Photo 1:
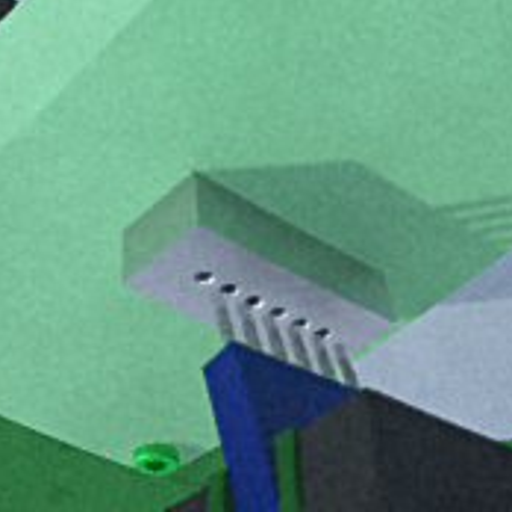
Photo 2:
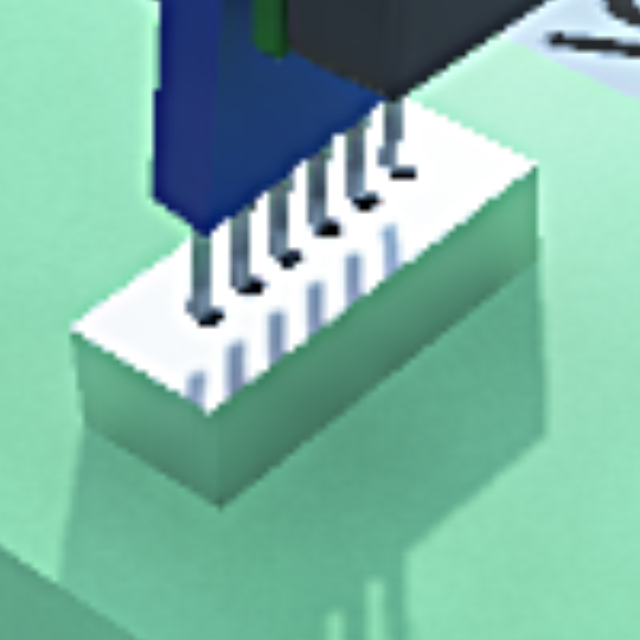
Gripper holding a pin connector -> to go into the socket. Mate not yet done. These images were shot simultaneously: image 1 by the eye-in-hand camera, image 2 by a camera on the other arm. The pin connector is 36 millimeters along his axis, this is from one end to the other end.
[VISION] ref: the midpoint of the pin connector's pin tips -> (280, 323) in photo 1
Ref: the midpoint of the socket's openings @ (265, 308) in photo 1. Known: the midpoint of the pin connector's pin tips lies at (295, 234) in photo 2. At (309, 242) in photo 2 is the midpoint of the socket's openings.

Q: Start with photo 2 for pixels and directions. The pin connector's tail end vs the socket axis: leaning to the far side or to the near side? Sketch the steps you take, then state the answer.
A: If it were straight, the pin connector would be seen about 51° from end-on
It's seen about 44° from end-on
Its tail end leans 51 - 44 = 7° to the near side, so its tip points to the far side
=> near side
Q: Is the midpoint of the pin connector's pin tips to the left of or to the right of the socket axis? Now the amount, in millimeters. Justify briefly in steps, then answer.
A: Tip at (295, 234), socket at (309, 242)
Gap along the axis ≈ 1.8 mm
Pushed straight in, it lands at (297, 257)
Its miss has a component of 12.8 px left
Scale that way ≈ 16.13 px/mm
Offset = 12.8 / 16.13 = 0.8 mm
=> 0.8 mm left
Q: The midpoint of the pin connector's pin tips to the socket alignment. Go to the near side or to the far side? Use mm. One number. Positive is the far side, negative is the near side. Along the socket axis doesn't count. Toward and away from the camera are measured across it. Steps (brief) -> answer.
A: Photo 2: tip at (295, 234), socket at (309, 242)
Photo 1: tip at (280, 323), socket at (265, 308)
Let g be the gap along the axis, d the offset away from photo 2's camera, and s the offset to the right in photo 2
s ≈ -0.8 mm
In photo 2 it looks 0.6 mm out along the axis: 0.78 g + 0.63 d = 0.6
In photo 1 it looks 1.3 mm across the axis (right is positive): -1.0 d + 0.01 s = 1.3
Solving: g = 1.8 mm, d = -1.3 mm
=> 1.3
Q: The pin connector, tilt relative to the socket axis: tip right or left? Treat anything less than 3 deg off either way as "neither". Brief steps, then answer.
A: Tip at (295, 234)
10 mm back along its center line: (305, 117)
If it were straight, that would be at (283, 103)
The difference has a component of 20.6 px right
At about 16.69 px/mm, that's 20.6 / 16.69 = 1.2 mm
Its tail end leans asin(1.2 / 10) = 7° that way, so its tip points left
=> left
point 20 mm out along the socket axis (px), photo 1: (285, 466)
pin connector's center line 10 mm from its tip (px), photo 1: (302, 390)
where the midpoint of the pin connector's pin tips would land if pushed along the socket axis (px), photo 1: (278, 310)
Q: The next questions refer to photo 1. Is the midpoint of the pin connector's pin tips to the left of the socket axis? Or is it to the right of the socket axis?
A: right
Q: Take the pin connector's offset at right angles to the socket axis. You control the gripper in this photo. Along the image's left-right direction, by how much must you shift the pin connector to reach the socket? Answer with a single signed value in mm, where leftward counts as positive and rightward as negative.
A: +1.3 mm
